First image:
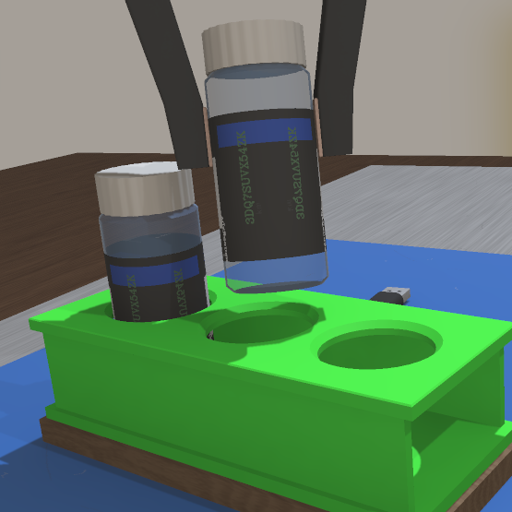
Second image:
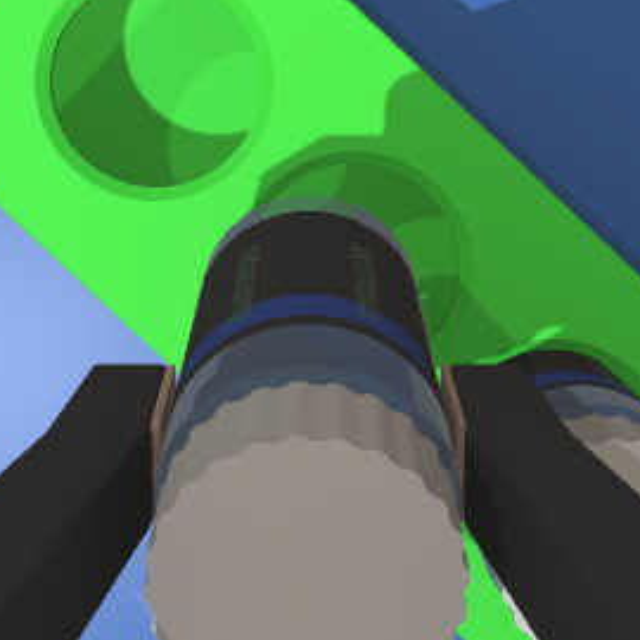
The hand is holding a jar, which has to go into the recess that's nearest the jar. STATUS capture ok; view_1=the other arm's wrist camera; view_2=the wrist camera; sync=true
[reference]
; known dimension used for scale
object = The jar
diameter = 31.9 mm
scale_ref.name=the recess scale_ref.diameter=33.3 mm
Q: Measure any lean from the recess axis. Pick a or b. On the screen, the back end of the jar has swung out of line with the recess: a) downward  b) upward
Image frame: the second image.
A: a
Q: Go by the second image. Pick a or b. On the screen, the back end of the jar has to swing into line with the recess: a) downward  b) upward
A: b
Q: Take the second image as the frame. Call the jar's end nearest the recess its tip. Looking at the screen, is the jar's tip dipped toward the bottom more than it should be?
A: No
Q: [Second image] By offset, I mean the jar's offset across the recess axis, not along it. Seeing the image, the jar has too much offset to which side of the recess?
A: The left
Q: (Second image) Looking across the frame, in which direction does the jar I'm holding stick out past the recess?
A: To the left.
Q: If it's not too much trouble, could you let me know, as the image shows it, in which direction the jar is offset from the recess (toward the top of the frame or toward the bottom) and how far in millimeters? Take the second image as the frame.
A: Toward the bottom of the frame, 2.3 mm
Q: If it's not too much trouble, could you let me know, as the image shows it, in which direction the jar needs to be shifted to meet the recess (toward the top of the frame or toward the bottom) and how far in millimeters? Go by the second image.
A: Toward the top of the frame, 2.3 mm
